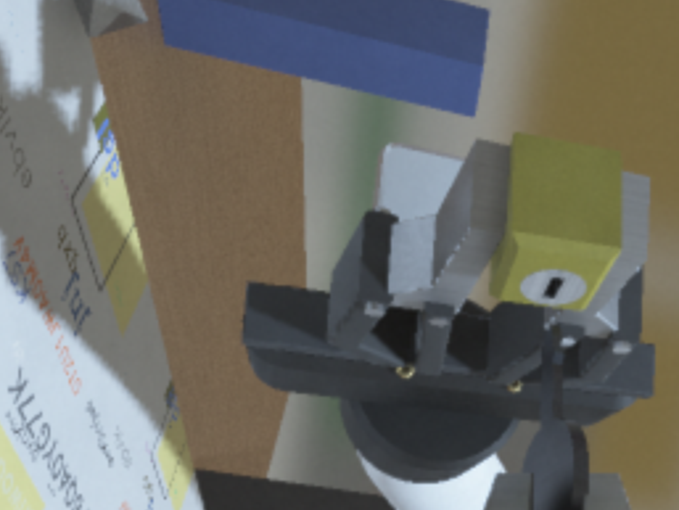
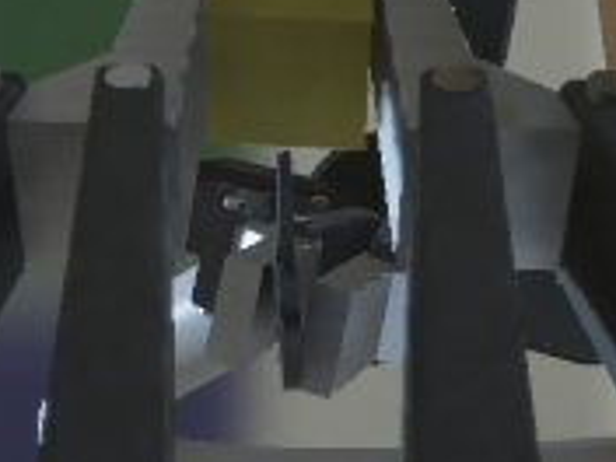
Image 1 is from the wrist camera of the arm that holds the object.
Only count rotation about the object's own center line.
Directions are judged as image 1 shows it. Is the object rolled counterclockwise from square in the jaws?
no

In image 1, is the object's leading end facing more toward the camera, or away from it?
away
